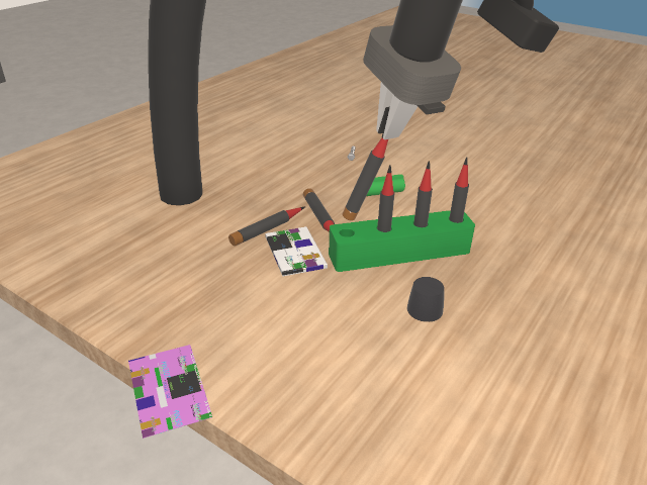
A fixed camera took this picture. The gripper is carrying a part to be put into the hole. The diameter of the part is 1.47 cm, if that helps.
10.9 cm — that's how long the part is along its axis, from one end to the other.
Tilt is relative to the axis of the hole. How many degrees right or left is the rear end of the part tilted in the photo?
19° right.
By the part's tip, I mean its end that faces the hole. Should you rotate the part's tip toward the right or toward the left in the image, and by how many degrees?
Toward the right, 19°
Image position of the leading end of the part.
(348,216)
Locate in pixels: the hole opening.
(346,232)
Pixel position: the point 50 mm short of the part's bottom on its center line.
(367,177)
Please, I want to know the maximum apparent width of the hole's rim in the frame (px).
15 px
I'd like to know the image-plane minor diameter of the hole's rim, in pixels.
8 px
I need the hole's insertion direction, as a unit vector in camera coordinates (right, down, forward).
[-0.02, 0.82, 0.57]
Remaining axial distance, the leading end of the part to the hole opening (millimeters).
19 mm
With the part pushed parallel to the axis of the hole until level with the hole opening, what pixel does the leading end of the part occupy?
(347,232)
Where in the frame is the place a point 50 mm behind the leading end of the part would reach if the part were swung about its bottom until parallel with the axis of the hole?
(350,173)
